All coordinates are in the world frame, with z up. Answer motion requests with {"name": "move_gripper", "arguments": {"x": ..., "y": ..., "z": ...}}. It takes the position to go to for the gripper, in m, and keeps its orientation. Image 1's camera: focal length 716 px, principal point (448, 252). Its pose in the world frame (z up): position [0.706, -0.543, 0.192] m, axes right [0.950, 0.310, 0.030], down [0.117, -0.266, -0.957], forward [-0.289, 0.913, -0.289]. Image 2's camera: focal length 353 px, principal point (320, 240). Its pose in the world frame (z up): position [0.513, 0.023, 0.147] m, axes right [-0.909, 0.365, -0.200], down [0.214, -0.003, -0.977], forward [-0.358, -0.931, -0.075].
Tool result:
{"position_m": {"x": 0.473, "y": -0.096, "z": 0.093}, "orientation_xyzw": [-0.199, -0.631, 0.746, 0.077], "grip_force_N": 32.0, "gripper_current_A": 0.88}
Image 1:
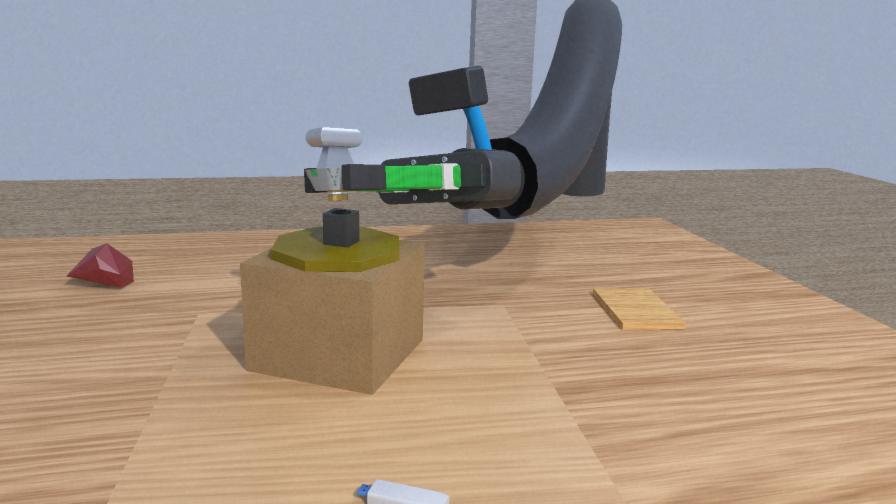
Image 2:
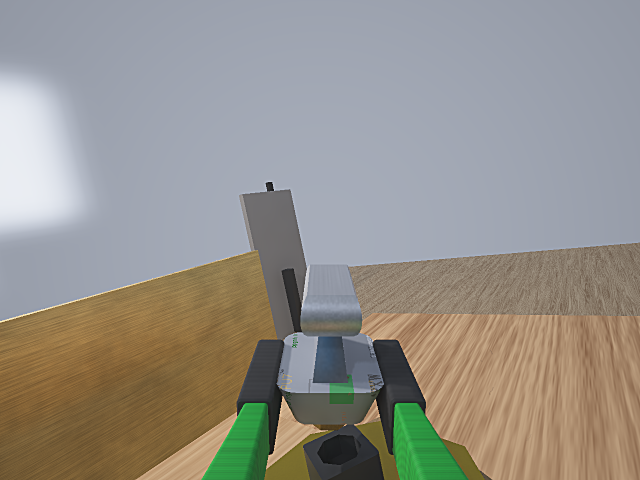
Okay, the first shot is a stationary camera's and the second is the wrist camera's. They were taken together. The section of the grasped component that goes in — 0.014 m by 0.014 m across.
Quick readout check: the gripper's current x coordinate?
0.473

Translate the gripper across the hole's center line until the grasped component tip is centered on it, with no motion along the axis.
{"name": "move_gripper", "arguments": {"x": 0.473, "y": -0.092, "z": 0.093}}
